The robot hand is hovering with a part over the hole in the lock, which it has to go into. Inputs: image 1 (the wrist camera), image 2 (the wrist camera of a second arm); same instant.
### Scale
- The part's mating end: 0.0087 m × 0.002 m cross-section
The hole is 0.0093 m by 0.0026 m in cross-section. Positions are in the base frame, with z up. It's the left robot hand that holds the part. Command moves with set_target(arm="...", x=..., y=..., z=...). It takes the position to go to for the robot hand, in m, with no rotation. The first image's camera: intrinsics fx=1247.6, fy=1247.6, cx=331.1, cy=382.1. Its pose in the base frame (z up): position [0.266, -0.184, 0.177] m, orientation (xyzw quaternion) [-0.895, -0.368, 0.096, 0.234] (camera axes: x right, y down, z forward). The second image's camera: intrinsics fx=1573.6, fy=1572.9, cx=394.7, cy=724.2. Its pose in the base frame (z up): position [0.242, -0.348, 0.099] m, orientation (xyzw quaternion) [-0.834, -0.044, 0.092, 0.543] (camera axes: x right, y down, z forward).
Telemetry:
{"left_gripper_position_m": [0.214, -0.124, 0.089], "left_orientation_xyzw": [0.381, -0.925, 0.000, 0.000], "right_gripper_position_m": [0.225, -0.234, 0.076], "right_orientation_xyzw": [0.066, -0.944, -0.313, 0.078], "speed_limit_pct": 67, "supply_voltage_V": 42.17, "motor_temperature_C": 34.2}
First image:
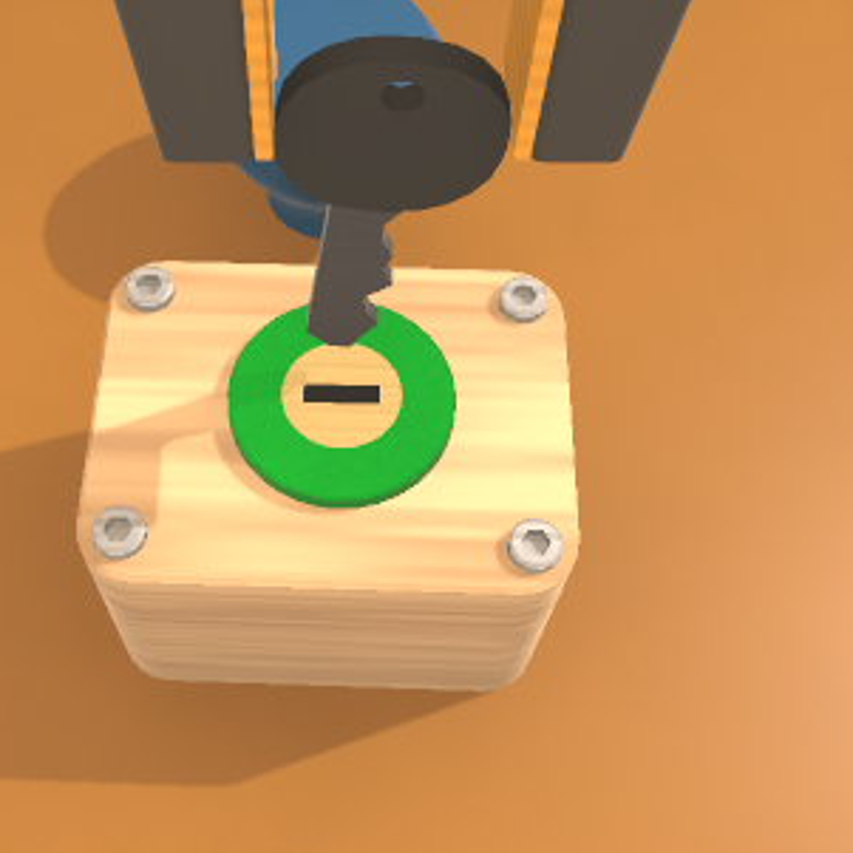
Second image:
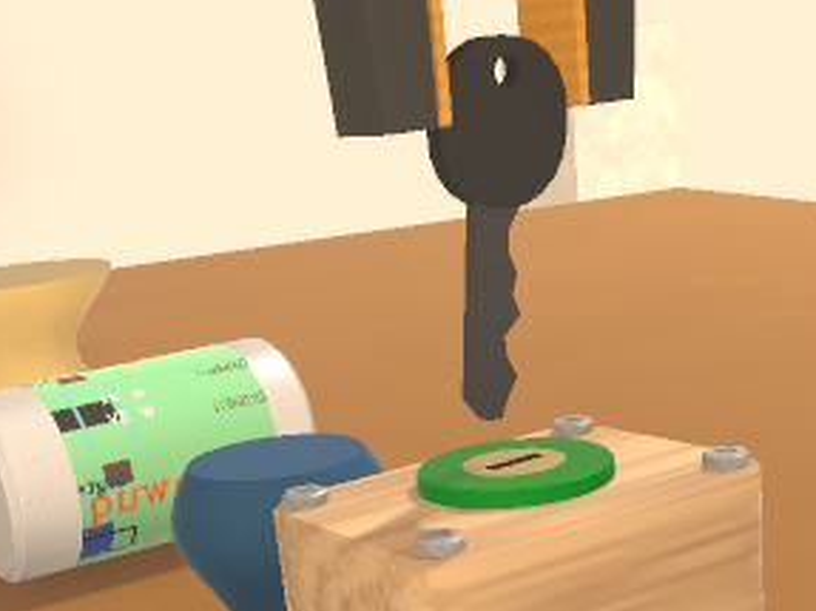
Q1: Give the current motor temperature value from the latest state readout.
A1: 34.2 C
